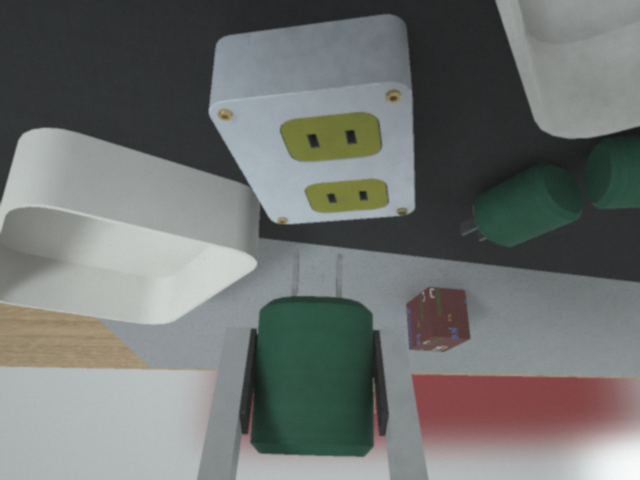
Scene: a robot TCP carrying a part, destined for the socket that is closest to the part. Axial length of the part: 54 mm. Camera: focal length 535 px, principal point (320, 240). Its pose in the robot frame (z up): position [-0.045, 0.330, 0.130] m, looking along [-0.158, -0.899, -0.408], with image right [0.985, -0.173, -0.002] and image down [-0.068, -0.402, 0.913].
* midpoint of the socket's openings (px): (332, 139)
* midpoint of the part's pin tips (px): (318, 256)
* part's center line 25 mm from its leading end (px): (315, 341)
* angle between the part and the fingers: 31.4 degrees
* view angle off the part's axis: 70.6 degrees
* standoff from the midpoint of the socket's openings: 43.4 mm
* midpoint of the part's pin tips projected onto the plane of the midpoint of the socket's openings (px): (318, 133)
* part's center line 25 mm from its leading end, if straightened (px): (317, 340)

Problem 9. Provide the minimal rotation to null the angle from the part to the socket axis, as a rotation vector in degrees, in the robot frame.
[-3, 2, 0]

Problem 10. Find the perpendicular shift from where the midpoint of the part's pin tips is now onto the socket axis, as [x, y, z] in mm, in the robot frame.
[4.0, -3.7, 0.0]

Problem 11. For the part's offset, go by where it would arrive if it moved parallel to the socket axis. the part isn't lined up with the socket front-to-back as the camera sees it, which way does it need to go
back, away from the camera

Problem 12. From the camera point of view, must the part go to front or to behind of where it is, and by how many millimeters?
To behind, 3.0 mm

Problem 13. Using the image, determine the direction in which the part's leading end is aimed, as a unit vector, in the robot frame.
[0.03, 0.04, -1.00]

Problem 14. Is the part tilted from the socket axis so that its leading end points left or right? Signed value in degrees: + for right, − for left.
1.5

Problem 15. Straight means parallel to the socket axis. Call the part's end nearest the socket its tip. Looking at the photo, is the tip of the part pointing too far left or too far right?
It's pointing too far right.

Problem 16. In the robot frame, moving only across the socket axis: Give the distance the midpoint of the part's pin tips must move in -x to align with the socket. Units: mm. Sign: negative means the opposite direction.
-4.0

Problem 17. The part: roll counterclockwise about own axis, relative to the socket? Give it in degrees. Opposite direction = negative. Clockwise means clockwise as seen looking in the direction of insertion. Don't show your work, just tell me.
-10.6

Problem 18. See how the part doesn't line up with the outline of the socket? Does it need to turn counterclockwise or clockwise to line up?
counterclockwise

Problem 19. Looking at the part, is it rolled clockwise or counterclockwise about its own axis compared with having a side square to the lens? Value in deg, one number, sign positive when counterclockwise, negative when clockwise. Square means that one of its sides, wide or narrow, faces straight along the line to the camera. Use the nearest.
0.2
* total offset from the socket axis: 5.4 mm
